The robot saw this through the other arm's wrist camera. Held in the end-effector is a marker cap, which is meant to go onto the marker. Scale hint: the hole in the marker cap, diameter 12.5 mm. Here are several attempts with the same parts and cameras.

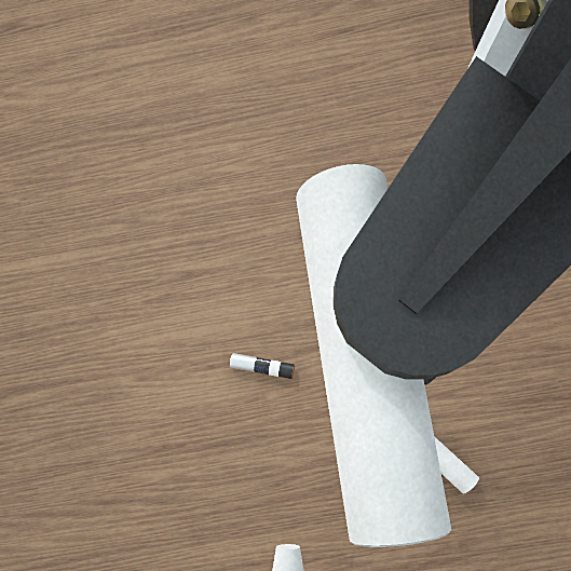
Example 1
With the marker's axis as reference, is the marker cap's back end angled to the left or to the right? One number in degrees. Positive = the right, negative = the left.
-8.4
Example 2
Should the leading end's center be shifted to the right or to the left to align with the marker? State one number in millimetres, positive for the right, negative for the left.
-16.1
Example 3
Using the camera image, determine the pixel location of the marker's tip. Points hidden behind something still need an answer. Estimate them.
[288, 546]
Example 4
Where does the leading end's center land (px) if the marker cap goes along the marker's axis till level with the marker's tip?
[399, 545]
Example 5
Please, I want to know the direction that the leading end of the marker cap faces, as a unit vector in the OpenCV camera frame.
[0.14, 0.98, -0.14]

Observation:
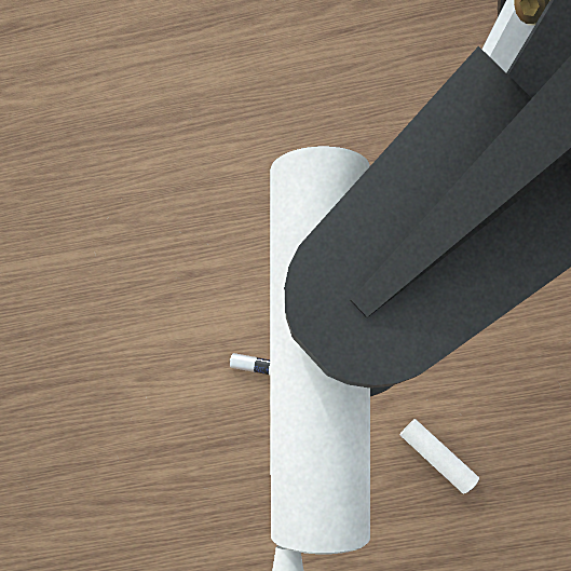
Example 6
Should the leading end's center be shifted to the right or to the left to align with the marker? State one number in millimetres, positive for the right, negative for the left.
-4.7
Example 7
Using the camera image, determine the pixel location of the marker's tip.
[288, 546]
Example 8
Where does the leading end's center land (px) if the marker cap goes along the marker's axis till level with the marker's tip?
[320, 543]
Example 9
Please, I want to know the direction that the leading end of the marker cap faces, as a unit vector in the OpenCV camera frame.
[0.00, 1.00, 0.00]
